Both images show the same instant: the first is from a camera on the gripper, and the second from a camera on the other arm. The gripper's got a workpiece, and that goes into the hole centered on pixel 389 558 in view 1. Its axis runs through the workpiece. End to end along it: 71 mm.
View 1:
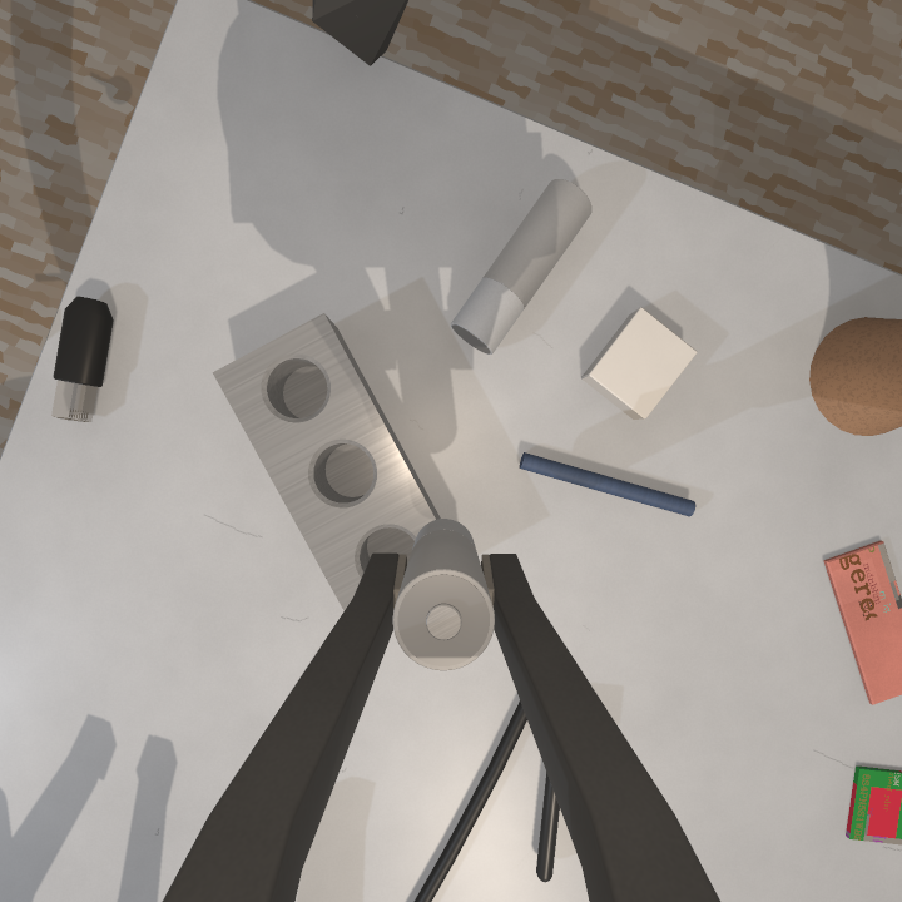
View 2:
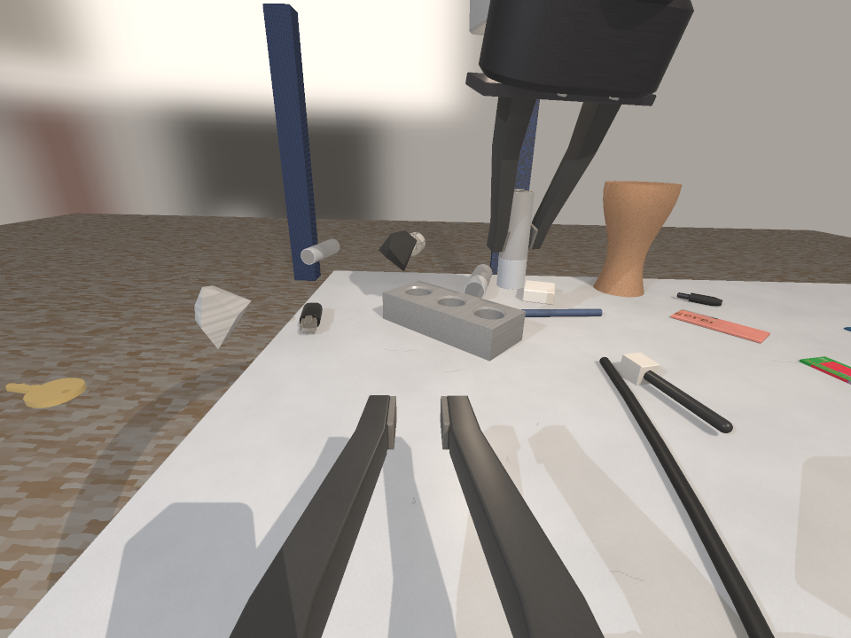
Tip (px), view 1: [444, 548]
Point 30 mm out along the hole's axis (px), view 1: [379, 580]
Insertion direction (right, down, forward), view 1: [-0.02, -0.02, 1.00]
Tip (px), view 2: [510, 285]
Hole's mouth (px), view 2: [489, 312]
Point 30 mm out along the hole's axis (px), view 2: [492, 274]
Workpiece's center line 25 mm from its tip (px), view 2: [513, 253]
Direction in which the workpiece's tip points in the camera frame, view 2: [0.00, 0.92, 0.38]
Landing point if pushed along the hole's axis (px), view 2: [507, 306]
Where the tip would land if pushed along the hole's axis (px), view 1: [443, 538]

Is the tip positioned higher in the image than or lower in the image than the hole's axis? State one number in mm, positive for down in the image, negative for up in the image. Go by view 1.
-7.3

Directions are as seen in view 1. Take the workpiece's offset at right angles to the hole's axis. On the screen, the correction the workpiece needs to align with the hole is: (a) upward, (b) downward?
(b) downward

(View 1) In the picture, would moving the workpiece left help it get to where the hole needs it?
Yes

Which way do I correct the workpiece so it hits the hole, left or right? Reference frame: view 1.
left
